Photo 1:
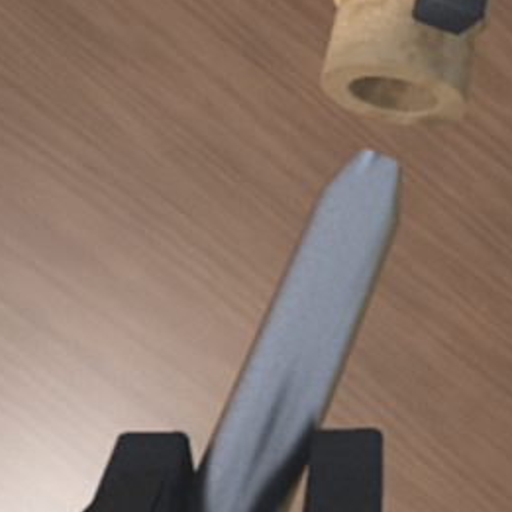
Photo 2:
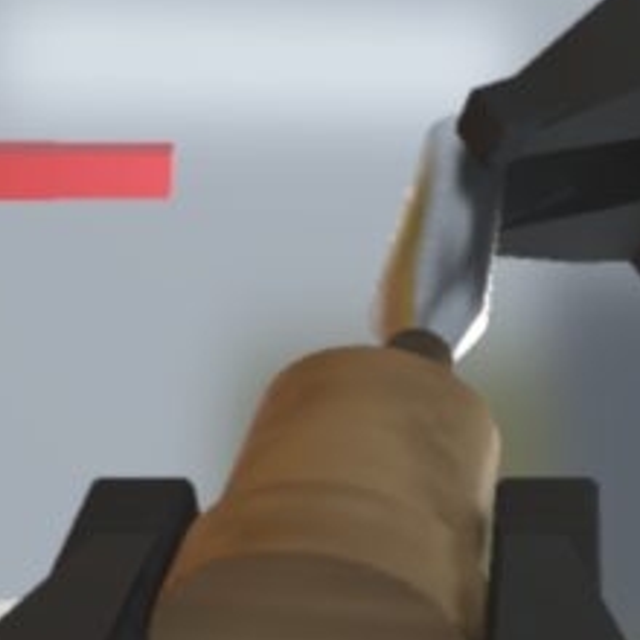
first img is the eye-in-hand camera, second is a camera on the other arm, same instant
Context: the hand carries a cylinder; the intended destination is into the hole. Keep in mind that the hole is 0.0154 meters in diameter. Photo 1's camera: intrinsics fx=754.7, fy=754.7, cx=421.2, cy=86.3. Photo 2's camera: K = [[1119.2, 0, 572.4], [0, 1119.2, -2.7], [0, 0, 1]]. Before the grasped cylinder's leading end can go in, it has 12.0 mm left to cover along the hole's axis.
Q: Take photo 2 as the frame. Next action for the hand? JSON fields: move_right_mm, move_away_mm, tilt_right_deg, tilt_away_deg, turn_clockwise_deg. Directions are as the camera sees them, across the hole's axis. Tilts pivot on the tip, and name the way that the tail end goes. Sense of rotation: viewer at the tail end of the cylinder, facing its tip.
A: {"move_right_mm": -1.8, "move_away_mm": -0.3, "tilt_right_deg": 1, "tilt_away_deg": -11, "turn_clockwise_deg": 0}
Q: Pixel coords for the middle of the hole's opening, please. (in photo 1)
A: (393, 97)
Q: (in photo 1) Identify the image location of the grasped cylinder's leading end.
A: (378, 160)
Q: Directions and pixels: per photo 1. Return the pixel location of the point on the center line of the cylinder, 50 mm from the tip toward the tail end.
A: (243, 488)
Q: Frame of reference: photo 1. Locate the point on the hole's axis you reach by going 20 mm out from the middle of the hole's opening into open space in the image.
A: (370, 211)
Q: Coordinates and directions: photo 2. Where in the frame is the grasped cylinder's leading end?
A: (417, 359)
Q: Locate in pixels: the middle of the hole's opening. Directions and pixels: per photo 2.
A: (378, 438)
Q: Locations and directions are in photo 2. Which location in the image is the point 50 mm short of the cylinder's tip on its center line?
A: (460, 170)
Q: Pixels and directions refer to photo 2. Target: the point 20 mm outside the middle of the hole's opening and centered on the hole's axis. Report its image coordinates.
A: (416, 305)
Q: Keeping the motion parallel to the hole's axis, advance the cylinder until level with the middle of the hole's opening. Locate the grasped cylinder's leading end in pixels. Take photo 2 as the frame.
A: (394, 445)
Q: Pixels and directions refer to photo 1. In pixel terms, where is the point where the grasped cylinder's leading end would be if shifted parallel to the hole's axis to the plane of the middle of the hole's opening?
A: (392, 92)
